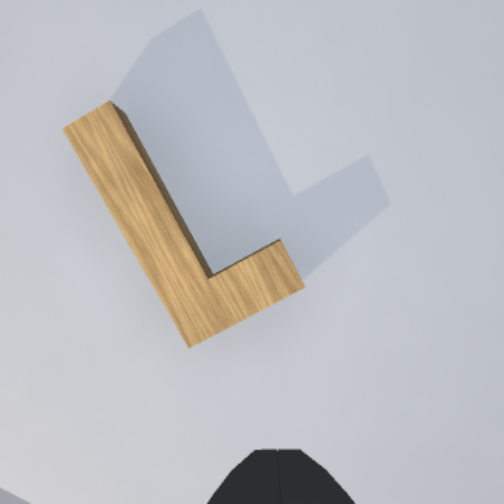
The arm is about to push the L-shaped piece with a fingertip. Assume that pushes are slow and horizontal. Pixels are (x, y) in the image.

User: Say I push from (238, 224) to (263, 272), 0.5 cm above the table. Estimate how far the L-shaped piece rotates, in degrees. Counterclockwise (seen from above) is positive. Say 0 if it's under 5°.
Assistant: -20

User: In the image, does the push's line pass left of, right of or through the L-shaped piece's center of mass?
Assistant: Right of it
